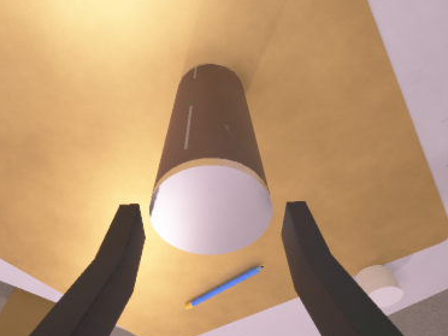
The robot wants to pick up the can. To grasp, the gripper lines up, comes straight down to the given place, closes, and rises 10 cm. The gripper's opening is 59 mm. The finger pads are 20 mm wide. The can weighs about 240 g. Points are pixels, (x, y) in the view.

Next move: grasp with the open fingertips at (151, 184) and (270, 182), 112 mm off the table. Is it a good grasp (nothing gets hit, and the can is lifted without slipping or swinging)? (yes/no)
yes
